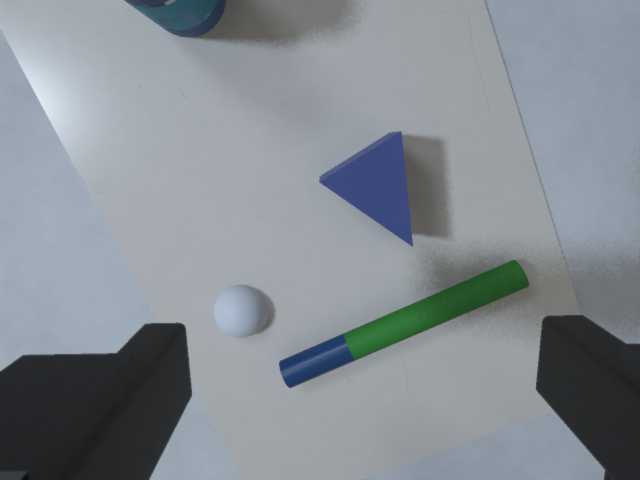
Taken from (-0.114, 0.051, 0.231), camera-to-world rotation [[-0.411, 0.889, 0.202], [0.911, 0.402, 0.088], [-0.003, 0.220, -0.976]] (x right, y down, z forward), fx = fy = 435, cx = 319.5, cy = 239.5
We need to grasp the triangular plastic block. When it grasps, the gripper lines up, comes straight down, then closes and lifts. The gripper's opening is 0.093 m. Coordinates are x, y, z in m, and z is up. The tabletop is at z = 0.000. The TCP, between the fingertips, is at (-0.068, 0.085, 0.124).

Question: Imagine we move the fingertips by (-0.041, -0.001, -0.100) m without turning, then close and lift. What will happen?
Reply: It's held firmly, and lifts cleanly.

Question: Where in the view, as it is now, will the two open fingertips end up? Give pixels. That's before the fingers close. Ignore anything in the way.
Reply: (280, 184) and (477, 180)

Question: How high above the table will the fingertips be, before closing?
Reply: 0.025 m
